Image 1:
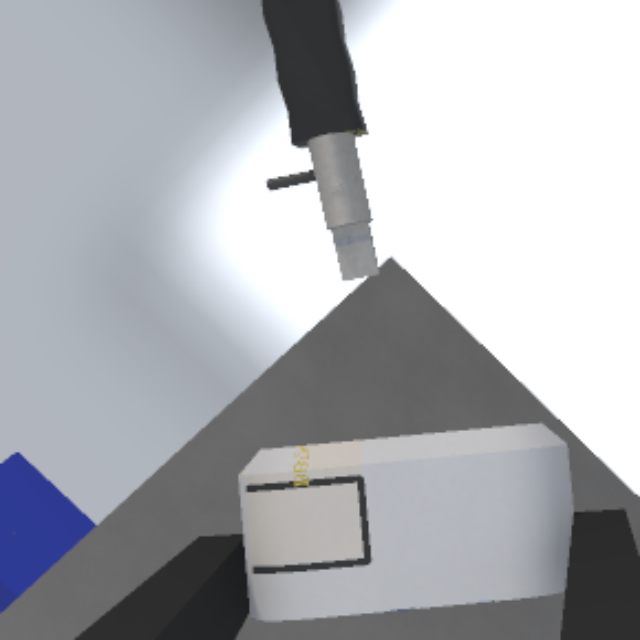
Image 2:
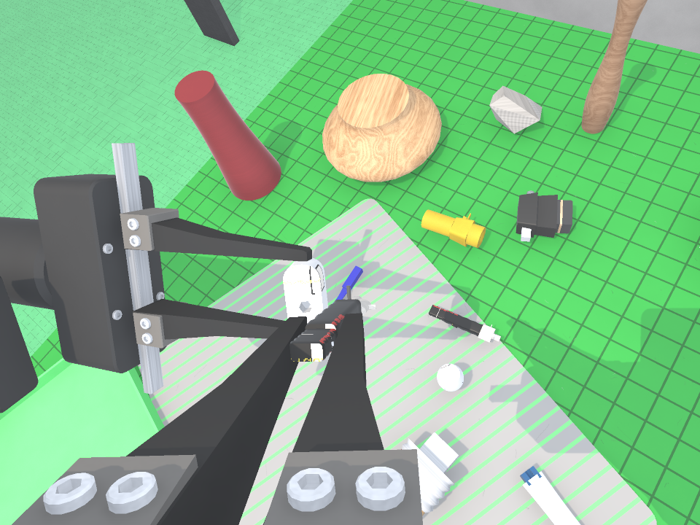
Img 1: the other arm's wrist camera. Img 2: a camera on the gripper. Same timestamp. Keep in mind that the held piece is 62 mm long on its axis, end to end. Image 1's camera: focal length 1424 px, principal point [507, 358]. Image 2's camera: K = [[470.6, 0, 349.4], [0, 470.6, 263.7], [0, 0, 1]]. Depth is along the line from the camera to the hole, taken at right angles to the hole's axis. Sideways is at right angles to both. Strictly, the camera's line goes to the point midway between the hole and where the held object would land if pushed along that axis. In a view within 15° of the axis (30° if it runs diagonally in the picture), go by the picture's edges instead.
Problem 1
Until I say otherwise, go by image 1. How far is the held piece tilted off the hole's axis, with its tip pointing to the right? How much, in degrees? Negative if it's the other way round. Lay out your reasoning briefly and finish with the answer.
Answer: Tip at [361, 277]
30 mm back along its center line: [305, 23]
If it were straight, that would be at [338, 25]
The difference has a component of 32.3 px to the left
At about 8.63 px/mm, that's 32.3 / 8.63 = 3.7 mm
Its back end leans asin(3.7 / 30) = 7° that way, so its tip points to the right
=> 7

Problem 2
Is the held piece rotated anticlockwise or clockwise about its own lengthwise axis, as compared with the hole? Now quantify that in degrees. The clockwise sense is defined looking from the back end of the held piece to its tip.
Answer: 0°

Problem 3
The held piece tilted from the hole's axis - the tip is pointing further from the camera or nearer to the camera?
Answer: Further

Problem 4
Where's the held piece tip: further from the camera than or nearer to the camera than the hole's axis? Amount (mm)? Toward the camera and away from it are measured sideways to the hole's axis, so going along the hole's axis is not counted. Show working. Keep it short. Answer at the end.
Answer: Image 1: tip at [361, 277], hole at [422, 434]
Image 2: tip at [357, 301], hole at [305, 307]
Let g be the gap along the axis, d the offset away from image 1's camera, and s the offset to the right in image 1
s ≈ -5.0 mm
In image 1 it looks 18.8 mm out along the axis: 1.0 g = 18.8
In image 2 it looks 16.2 mm across the axis (right is positive): 0.78 d + 0.63 s = 16.2
Solving: g = 18.8 mm, d = 24.8 mm
=> 24.8 mm further
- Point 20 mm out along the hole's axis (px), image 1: [404, 234]
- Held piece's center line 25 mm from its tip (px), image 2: [341, 317]
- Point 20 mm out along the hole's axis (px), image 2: [296, 323]
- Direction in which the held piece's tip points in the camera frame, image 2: [0.22, -0.13, 0.97]
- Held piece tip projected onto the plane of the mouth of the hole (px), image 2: [360, 287]
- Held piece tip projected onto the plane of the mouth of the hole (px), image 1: [376, 438]
